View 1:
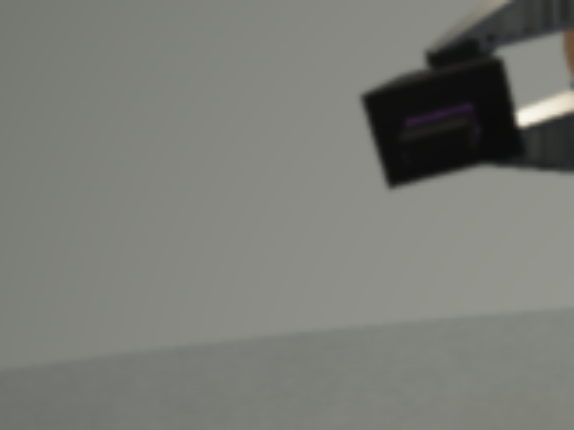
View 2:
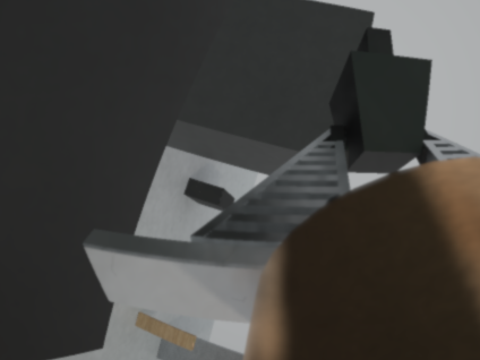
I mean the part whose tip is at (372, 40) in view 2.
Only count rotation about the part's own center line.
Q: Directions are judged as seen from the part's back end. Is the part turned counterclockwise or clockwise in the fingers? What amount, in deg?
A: Clockwise, 9 deg
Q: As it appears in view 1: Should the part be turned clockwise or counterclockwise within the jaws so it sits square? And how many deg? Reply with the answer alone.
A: Clockwise, 9 deg
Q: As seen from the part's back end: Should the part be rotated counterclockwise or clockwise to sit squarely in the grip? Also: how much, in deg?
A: Counterclockwise, 9 deg
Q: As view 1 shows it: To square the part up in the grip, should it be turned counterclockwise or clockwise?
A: Clockwise
